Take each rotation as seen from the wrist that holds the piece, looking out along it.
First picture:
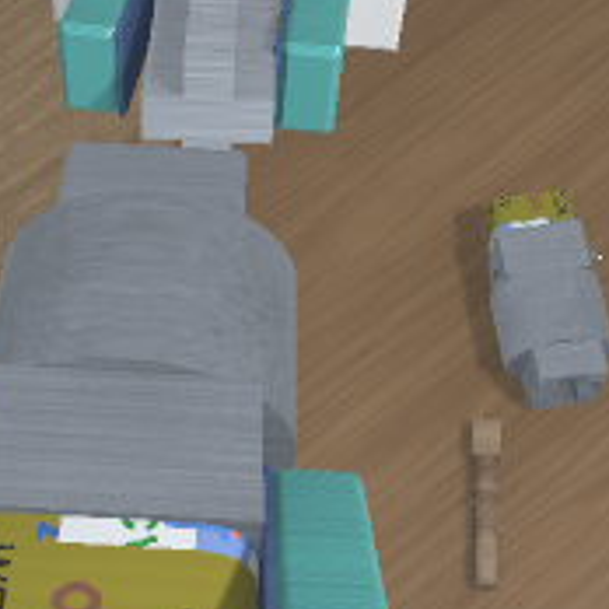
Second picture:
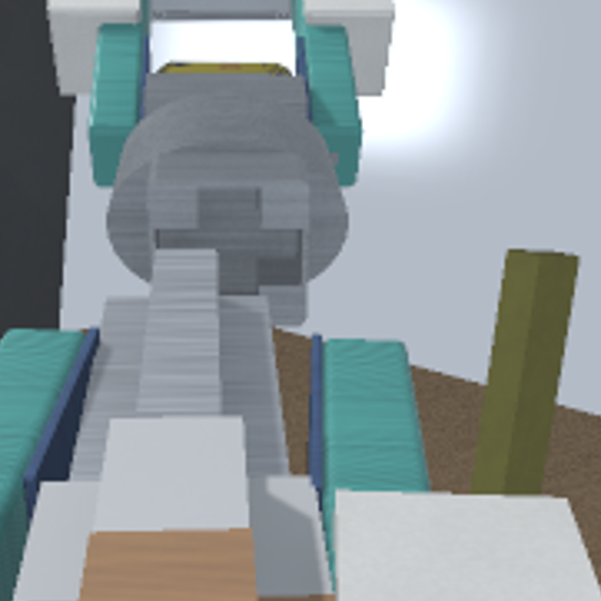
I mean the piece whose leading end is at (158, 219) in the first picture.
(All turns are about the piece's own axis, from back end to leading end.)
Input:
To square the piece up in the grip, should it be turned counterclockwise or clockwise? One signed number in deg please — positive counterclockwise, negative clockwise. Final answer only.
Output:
0

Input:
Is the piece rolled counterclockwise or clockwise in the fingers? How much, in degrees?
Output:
0°
